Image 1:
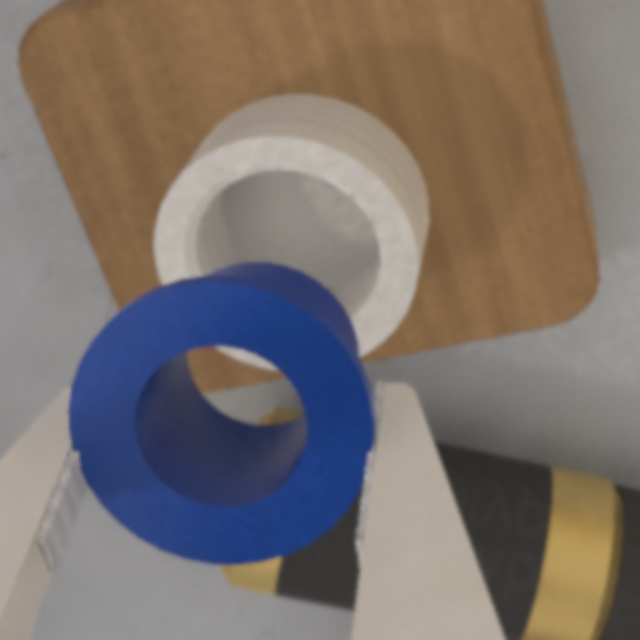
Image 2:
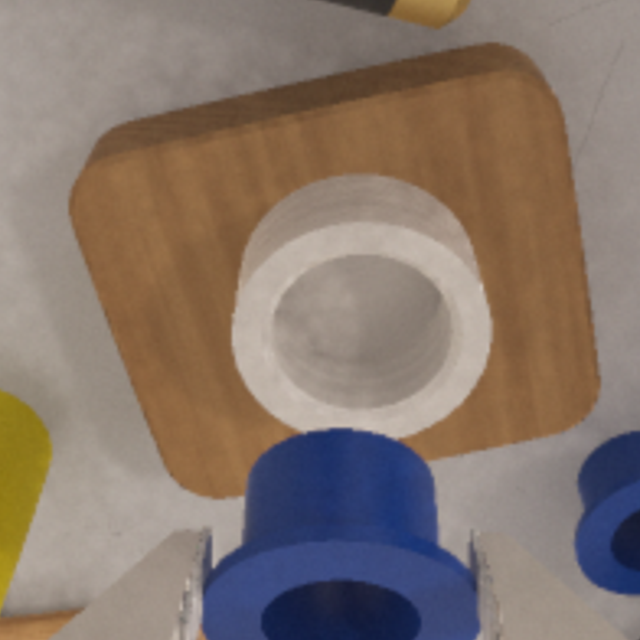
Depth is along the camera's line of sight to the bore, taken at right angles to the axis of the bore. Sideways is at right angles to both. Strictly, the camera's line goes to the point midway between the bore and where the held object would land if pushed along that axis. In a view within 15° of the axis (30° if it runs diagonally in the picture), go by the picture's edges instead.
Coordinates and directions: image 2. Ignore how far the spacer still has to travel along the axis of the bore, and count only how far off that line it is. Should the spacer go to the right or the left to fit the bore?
It should go to the right.

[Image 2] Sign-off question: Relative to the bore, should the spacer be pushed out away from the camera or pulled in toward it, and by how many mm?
In toward the camera, 3 mm

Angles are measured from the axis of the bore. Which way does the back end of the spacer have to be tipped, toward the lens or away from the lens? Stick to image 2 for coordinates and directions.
Toward the lens

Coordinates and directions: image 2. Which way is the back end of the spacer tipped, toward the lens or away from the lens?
Away from the lens
